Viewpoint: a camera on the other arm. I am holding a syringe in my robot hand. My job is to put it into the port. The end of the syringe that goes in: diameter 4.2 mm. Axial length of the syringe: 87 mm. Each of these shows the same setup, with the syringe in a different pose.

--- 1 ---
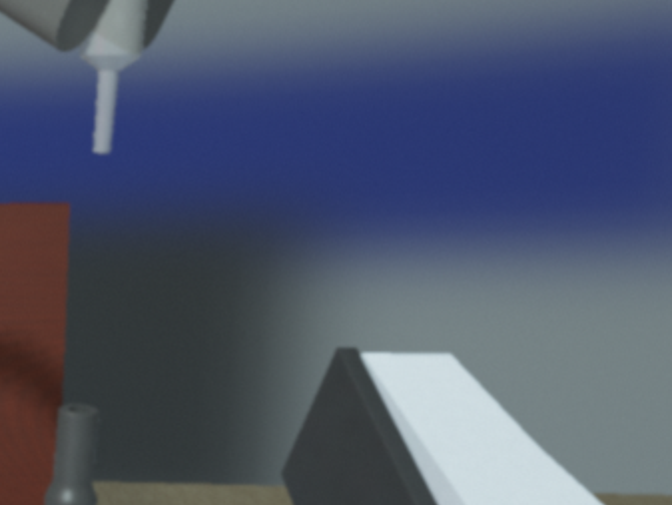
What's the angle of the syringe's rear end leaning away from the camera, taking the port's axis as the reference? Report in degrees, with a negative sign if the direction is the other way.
0

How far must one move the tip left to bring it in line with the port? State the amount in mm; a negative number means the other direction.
0.0

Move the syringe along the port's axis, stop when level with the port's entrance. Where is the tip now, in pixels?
x=79, y=409

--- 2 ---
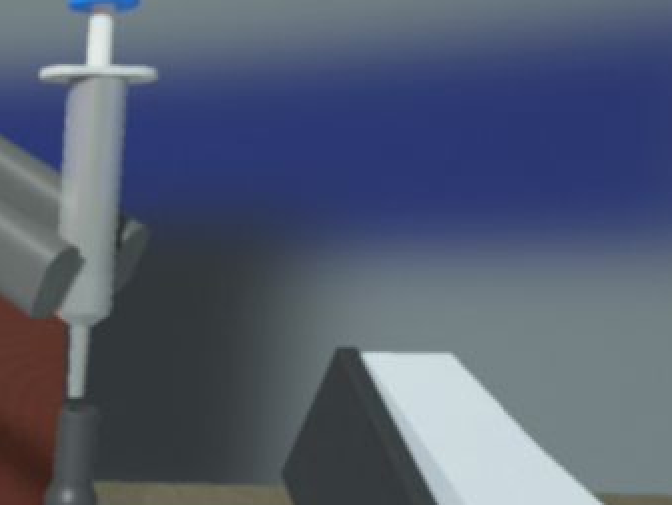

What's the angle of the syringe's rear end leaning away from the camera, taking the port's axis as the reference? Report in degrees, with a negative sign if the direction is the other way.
8

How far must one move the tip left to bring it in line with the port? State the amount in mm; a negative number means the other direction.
-1.0

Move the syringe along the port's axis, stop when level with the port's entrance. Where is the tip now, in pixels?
x=74, y=408

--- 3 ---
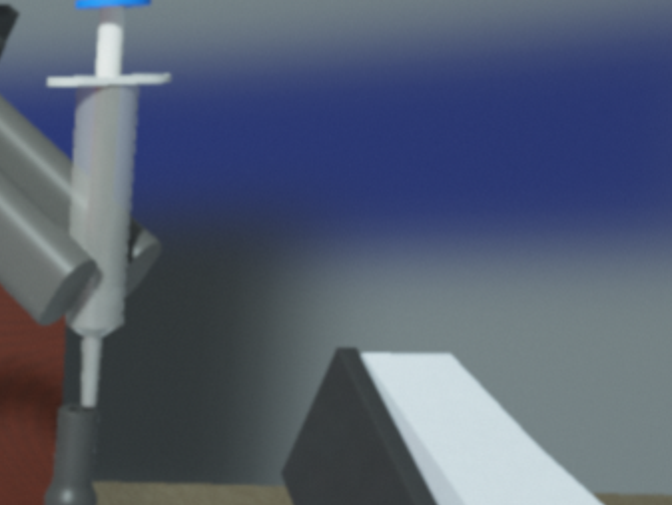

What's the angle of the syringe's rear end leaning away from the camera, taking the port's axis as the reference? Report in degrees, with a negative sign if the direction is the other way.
-1

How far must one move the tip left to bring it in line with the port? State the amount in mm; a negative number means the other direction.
2.1

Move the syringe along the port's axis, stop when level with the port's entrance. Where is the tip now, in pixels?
x=88, y=409

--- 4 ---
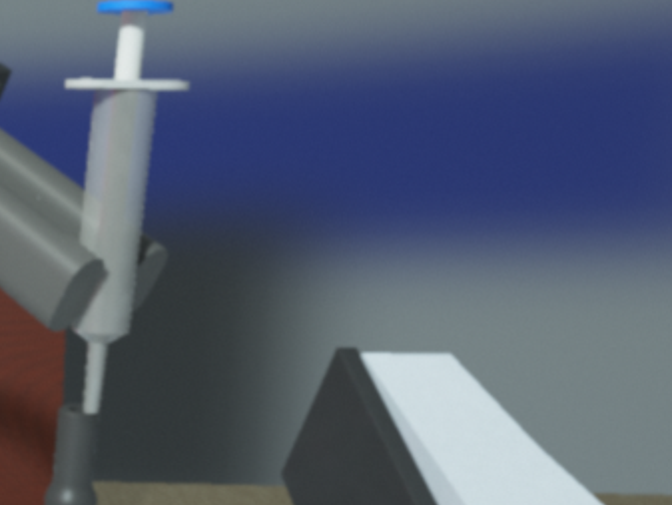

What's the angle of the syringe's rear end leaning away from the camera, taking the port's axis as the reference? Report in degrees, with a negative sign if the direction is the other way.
1

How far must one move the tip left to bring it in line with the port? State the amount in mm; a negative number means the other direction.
2.7

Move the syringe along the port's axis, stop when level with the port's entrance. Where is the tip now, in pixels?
x=90, y=412

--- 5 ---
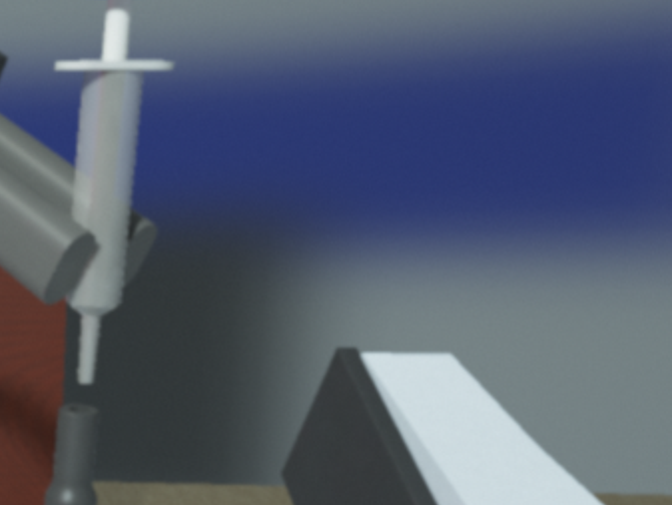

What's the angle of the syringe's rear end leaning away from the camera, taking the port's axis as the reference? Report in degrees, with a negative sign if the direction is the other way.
0

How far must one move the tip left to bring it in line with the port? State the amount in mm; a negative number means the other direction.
0.9

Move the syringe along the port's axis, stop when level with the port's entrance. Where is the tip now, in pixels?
x=84, y=398

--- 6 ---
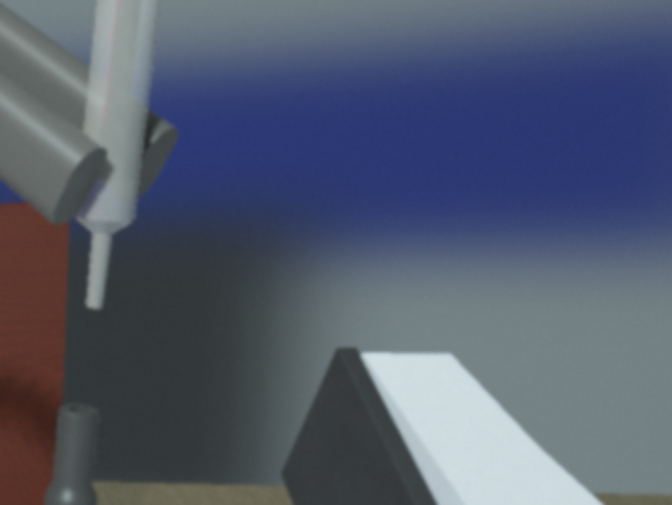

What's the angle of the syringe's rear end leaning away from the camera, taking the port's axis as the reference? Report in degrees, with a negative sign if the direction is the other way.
2

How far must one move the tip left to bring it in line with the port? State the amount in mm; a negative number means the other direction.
1.3

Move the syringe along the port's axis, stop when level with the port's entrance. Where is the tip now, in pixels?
x=84, y=410

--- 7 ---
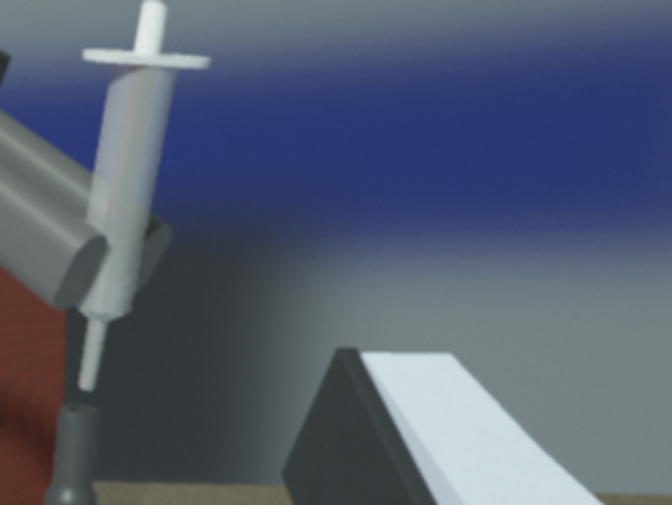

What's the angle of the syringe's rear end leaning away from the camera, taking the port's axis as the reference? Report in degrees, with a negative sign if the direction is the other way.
-4

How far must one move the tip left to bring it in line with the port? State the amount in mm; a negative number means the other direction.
1.2

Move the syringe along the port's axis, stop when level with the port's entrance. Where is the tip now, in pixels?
x=84, y=410

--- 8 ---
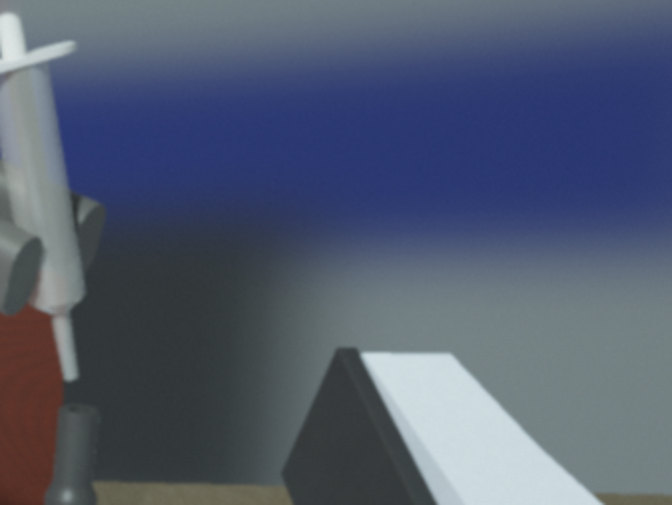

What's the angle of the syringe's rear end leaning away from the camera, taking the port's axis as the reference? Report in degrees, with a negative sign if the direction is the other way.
-6

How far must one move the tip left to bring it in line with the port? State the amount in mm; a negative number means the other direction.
-2.4

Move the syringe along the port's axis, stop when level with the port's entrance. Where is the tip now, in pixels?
x=68, y=406
